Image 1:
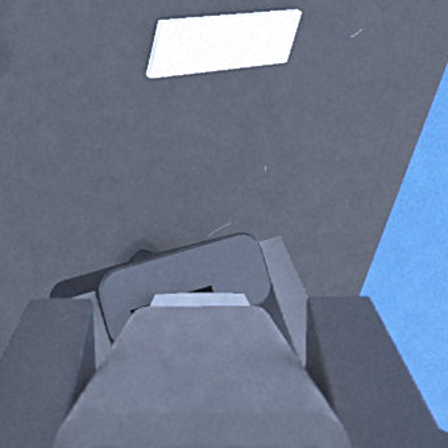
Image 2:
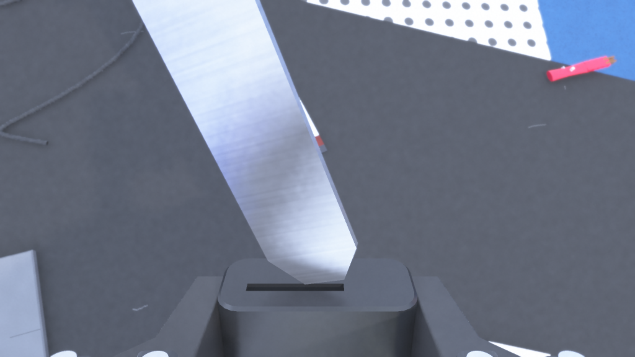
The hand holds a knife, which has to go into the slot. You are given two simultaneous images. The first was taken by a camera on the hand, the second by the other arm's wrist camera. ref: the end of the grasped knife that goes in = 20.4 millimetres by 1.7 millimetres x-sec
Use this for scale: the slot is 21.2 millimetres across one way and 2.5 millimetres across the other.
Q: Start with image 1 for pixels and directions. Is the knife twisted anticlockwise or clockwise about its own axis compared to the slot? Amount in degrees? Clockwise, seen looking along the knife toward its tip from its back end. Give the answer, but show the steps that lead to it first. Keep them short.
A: Across its tip, its midline runs from (180,295) to (219,294)
Matched to the slot, that would run from (180,300) to (218,289)
So it's rolled about 15° clockwise
Answer: 15° clockwise
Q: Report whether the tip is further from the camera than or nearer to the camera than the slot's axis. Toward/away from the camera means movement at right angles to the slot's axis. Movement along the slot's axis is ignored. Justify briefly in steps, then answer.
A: Image 1: tip at (199,295), slot at (172,302)
Image 2: tip at (324,280), slot at (295,287)
Let g be the gap along the axis, d the offset away from image 1's camera, and s the offset downward in image 1
s ≈ -1.2 mm
In image 1 it looks 6.5 mm out along the axis: 0.31 g + 0.95 d + 0.01 s = 6.5
In image 2 it looks 1.1 mm out along the axis: 0.78 g - 0.16 d - 0.6 s = 1.1
Solving: g = 1.8 mm, d = 6.3 mm
Answer: Further
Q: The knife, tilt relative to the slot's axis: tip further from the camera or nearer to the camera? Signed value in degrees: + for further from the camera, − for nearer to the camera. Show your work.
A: Tip at (199,295)
50 mm back along its center line: (199,318)
If it were straight, that would be at (287,286)
The difference has a component of 83.7 px nearer to the camera
At about 4.89 px/mm, that's 83.7 / 4.89 = 17.1 mm
Its back end leans asin(17.1 / 50) = 20° that way, so its tip points further from the camera
Answer: 20
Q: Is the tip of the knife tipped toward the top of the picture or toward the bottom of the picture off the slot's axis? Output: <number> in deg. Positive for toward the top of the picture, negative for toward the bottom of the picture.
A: 5
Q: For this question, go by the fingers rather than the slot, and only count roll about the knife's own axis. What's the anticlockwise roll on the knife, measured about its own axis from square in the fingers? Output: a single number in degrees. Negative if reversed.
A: 0
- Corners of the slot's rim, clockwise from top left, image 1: (130,310), (211,285), (214,295), (132,321)
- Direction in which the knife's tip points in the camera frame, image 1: [0.01, 0.14, 0.99]
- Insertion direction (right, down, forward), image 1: [-0.32, 0.25, 0.91]
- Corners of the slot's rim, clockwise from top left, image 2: (247,283), (343,283), (344,290), (245,290)
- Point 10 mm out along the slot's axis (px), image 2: (294,248)
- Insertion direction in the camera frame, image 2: [0.00, 0.91, 0.42]
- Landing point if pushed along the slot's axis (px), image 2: (324,287)
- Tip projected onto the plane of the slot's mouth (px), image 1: (197,295)
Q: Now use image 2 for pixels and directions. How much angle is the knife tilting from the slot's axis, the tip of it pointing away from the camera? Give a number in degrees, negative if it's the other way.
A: 1
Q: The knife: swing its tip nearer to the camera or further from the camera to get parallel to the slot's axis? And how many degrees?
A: 1° nearer
